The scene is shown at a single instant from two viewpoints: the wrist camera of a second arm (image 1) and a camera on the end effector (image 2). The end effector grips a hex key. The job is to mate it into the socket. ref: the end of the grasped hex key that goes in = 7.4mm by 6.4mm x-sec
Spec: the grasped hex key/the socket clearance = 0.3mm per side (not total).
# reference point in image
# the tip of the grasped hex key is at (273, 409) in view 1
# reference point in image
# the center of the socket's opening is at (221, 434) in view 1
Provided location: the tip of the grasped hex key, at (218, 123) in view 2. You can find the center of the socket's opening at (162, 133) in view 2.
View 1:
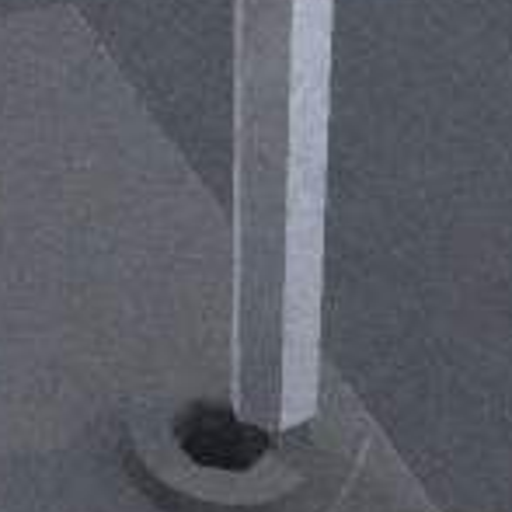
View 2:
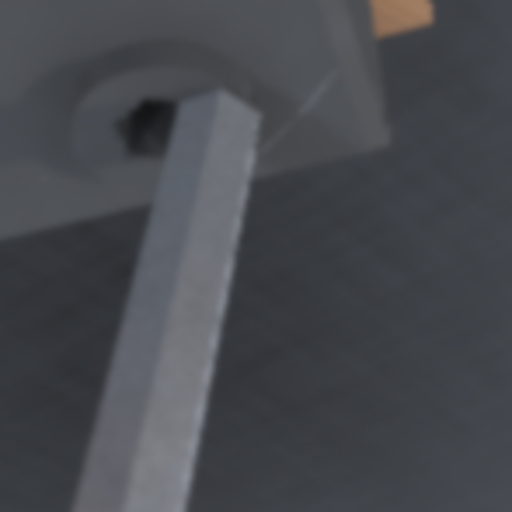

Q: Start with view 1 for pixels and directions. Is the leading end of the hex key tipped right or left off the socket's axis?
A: right

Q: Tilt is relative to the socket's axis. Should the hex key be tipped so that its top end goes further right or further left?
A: right

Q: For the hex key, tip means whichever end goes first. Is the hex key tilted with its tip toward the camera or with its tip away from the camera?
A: It's tilted 6.2° with its tip toward the camera.

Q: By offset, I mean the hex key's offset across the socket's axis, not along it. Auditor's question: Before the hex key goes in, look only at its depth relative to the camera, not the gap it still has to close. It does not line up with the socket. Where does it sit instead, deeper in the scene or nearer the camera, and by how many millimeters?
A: Deeper in the scene, 3.7 mm

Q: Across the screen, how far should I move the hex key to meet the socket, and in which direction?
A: 3.5 mm to the left

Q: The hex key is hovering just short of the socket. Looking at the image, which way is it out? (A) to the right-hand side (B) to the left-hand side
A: A

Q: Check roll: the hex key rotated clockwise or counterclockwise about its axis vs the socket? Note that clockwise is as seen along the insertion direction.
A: clockwise

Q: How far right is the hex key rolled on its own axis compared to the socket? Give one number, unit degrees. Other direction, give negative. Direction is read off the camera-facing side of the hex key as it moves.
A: -21.5

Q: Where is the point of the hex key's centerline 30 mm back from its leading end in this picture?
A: (281, 80)

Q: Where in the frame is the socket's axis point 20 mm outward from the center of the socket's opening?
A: (276, 250)

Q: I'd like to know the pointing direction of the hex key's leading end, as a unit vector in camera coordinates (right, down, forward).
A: [0.06, 0.78, 0.63]

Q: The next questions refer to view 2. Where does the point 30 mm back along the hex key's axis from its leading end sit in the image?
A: (158, 384)

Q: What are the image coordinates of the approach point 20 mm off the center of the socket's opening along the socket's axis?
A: (165, 328)

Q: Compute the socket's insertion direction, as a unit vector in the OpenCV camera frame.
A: [0.02, -0.85, 0.53]

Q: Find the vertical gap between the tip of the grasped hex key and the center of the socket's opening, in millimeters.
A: 0.9 mm

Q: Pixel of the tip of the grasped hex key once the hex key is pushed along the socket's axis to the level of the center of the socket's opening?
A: (217, 114)

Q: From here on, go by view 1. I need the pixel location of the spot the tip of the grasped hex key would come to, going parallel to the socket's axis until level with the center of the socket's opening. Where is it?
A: (271, 417)

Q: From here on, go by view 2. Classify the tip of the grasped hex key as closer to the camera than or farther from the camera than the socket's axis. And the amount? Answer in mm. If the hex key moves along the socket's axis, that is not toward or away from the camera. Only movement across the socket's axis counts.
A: closer, 2.0 mm

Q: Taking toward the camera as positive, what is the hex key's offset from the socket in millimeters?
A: 2.0 mm
